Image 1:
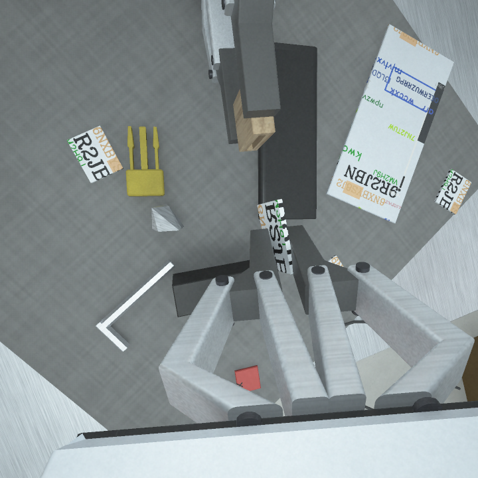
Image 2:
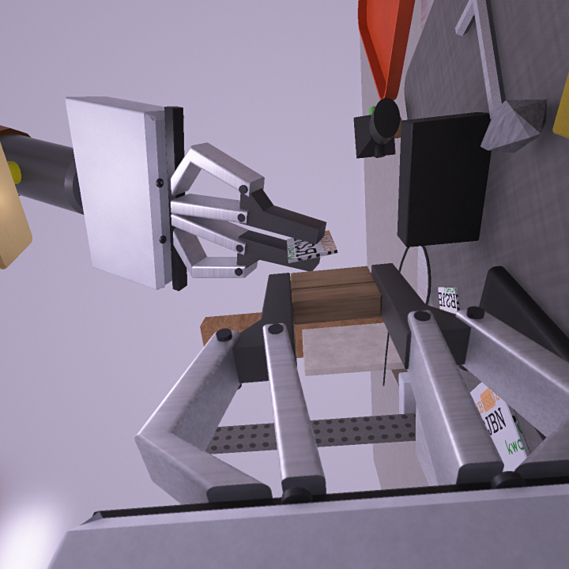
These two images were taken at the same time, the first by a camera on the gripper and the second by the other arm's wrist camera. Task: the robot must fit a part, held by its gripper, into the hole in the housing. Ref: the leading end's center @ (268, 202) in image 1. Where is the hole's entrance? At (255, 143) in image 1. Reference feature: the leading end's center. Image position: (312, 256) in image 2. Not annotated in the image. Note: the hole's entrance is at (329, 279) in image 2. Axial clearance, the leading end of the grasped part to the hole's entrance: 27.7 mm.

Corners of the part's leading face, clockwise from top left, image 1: (257, 204), (277, 199), (282, 198), (261, 204)
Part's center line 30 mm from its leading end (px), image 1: (280, 266)
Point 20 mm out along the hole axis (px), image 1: (261, 186)
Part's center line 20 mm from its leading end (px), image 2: (309, 243)
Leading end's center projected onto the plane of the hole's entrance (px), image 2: (318, 283)
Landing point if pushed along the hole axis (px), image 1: (260, 140)

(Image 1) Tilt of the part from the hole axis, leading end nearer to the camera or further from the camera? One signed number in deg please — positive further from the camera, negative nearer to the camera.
-1

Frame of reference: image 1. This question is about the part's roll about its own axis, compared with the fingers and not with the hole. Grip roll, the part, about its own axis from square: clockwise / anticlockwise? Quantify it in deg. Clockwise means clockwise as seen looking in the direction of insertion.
Clockwise, 19°

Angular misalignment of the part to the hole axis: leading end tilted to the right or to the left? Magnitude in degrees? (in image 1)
Left, 3°

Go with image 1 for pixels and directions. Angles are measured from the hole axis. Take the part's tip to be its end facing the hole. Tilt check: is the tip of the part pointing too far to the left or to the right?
left

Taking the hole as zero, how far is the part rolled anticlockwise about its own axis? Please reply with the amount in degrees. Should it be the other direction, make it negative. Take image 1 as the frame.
-7

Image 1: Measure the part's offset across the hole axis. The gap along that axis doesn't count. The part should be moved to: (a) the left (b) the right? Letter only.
a

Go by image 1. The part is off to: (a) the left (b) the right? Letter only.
b

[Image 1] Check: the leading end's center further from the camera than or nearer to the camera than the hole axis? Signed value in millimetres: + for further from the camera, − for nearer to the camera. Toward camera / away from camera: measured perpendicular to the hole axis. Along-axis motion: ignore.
-4.0
